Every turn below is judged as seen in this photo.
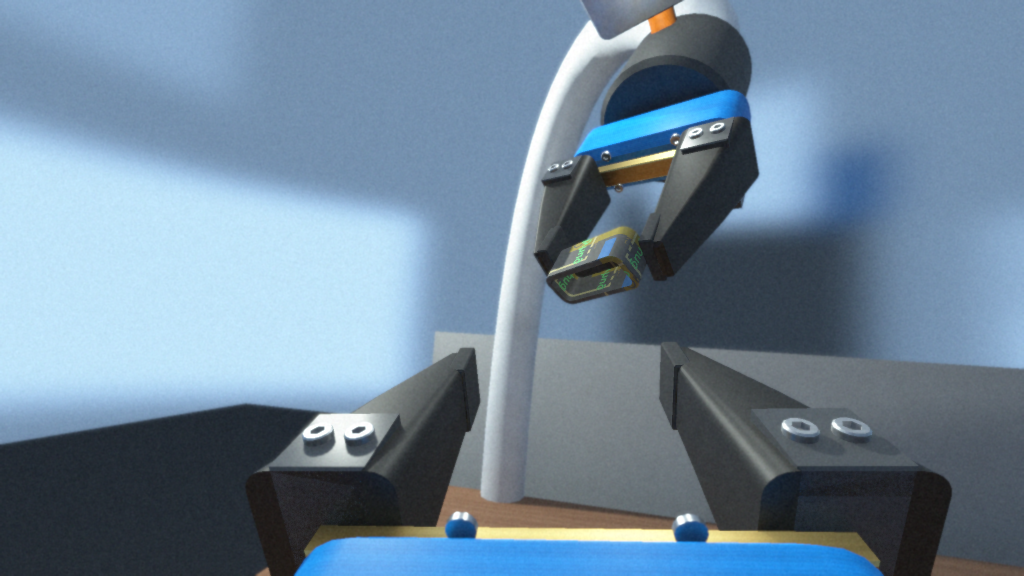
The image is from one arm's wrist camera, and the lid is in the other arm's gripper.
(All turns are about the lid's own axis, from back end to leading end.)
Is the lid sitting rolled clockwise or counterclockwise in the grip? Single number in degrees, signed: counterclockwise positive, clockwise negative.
16.0
